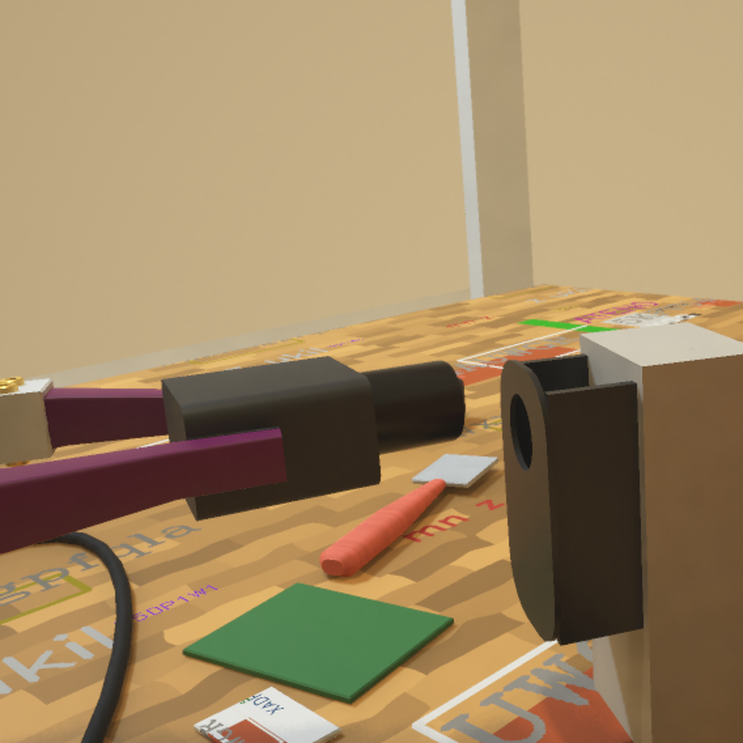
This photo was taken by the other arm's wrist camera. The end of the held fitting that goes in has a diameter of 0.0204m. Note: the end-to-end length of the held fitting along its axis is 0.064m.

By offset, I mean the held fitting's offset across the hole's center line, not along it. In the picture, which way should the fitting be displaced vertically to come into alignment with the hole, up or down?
Down

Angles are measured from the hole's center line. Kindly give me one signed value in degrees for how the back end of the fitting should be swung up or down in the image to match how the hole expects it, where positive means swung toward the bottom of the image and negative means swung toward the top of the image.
-2°

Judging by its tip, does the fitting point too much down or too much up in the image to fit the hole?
up

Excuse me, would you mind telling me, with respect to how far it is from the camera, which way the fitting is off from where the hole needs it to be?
Too near the camera

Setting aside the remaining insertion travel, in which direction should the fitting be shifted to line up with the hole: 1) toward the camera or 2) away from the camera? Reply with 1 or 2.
2

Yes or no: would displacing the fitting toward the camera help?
No

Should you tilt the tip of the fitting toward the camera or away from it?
toward

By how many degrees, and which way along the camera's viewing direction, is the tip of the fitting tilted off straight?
9° away from the camera

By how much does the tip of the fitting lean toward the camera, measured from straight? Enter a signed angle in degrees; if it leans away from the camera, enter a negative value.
-9°
